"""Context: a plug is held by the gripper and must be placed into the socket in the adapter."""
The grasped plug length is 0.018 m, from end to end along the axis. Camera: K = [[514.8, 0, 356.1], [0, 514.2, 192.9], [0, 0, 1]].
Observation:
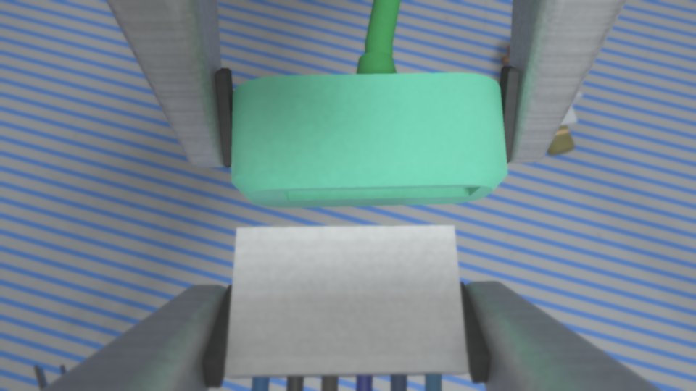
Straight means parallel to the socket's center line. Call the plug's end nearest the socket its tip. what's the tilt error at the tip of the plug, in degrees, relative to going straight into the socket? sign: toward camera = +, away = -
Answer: -12°

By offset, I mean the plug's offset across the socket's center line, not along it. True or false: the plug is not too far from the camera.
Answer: True

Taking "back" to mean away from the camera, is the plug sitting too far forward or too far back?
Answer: too far forward

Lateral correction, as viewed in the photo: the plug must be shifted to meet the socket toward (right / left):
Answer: Right

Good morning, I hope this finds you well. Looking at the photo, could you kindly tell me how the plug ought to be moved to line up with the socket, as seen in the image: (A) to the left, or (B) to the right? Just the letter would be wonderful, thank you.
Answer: B

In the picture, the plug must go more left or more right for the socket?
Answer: More right
